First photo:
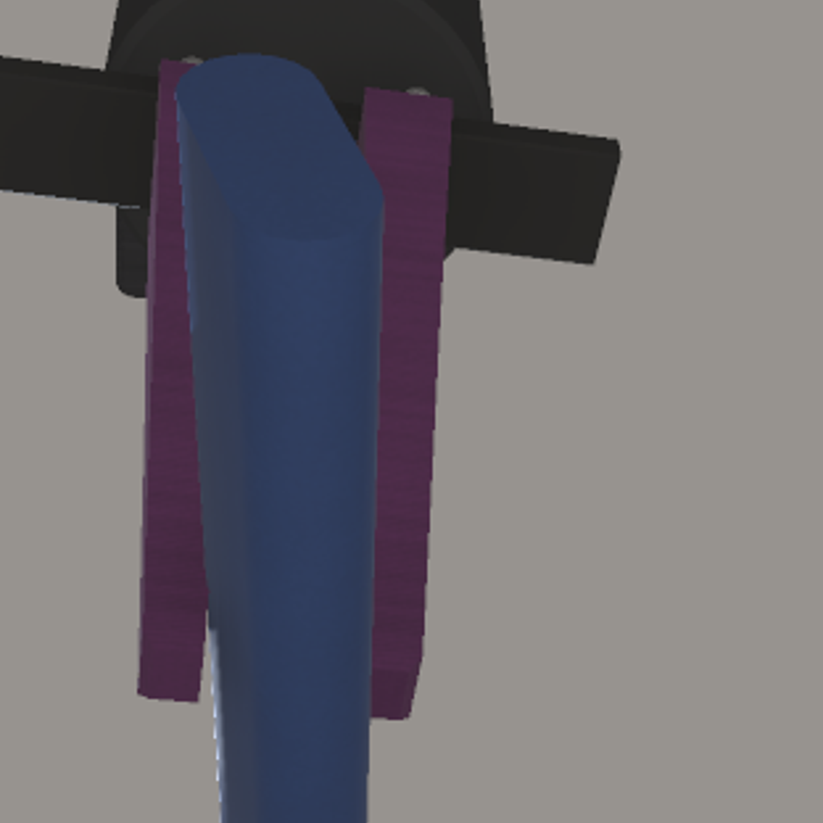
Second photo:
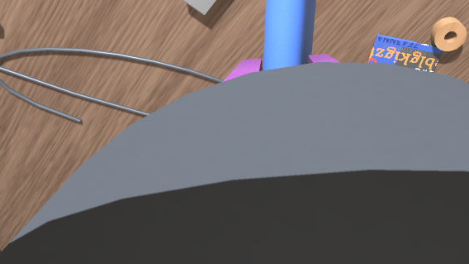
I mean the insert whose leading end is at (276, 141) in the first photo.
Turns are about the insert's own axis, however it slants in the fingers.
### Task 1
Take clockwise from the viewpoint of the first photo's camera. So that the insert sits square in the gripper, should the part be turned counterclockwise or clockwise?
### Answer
clockwise
